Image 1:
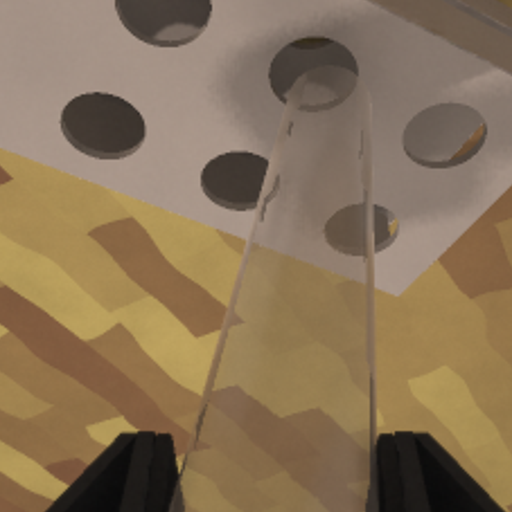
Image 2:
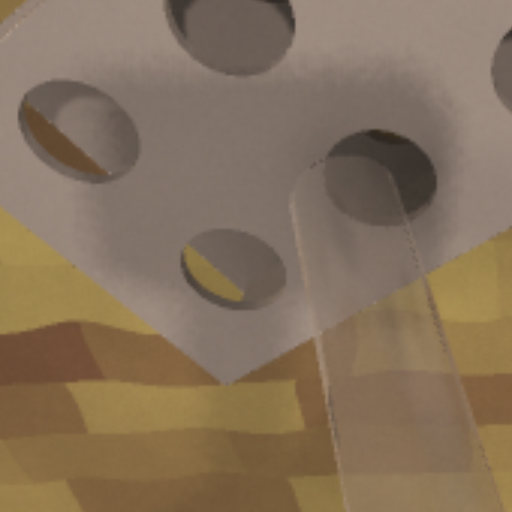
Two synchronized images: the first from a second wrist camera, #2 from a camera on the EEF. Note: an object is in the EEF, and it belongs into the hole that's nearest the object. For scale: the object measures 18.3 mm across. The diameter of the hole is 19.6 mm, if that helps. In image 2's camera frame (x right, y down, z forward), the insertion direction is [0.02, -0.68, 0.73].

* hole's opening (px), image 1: (313, 75)
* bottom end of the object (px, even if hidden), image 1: (329, 103)
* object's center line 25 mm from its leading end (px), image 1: (323, 151)
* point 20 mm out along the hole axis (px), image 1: (317, 131)
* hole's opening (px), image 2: (379, 180)
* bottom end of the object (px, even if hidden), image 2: (344, 198)
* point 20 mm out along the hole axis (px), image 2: (366, 251)
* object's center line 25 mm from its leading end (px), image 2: (367, 290)
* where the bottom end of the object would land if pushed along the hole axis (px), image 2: (347, 185)
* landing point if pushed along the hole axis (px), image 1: (328, 93)
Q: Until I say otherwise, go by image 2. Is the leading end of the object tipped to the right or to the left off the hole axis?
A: left
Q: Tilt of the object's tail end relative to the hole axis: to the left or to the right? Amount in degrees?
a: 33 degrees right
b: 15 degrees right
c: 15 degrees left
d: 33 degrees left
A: b
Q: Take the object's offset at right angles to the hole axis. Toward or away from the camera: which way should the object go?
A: Toward the camera
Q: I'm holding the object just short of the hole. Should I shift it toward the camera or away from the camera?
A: I should shift it toward the camera.
